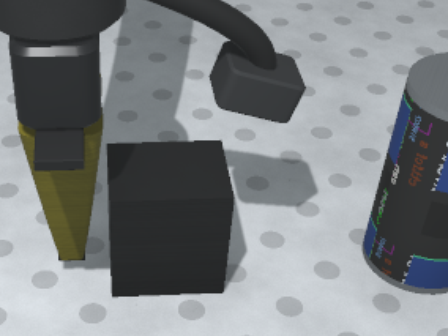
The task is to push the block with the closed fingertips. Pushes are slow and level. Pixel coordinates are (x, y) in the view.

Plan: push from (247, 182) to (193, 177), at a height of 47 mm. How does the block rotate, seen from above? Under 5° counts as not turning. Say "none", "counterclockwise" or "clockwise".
counterclockwise
